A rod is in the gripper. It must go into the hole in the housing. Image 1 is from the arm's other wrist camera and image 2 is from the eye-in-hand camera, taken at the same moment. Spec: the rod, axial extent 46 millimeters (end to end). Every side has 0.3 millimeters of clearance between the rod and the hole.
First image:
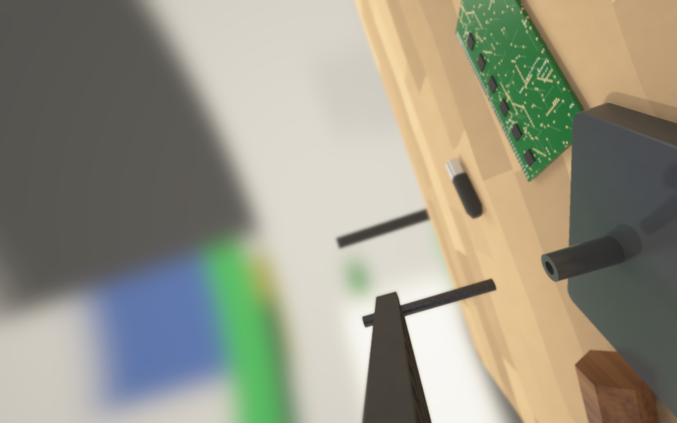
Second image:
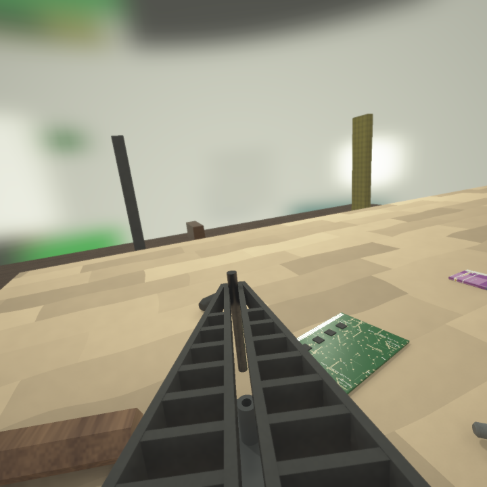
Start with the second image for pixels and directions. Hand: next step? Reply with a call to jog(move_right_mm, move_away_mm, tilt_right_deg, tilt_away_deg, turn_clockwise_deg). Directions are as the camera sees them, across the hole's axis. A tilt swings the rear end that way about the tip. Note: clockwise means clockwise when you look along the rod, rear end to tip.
jog(-0.1, 0.2, 0, 0, 0)
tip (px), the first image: (493, 284)
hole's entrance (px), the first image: (549, 267)
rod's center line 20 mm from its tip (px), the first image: (436, 301)
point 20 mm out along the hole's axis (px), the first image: (489, 285)
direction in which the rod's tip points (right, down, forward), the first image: [0.94, -0.32, -0.12]
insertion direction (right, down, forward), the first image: [0.94, -0.32, -0.12]
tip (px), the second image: (242, 369)
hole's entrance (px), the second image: (246, 402)
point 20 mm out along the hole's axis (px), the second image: (242, 366)
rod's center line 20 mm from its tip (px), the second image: (238, 329)
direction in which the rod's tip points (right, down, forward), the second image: [0.10, 0.96, 0.27]
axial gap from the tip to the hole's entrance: 18.7 mm
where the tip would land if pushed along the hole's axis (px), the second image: (246, 402)
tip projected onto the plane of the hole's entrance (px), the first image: (549, 268)
